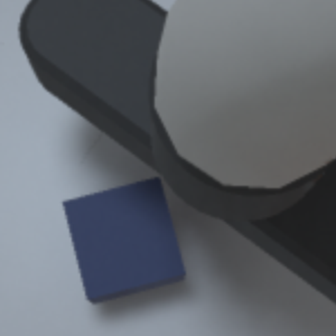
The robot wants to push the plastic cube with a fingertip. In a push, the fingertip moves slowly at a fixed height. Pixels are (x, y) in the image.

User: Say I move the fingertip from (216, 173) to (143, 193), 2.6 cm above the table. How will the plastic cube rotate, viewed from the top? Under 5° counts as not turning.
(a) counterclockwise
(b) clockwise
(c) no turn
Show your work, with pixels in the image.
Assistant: In the image, it goes mostly left.
The center of mass is at (125, 242).
The push's line passes above the center of mass.
Pushing left, above the center of mass, turns it counterclockwise.
Answer: a
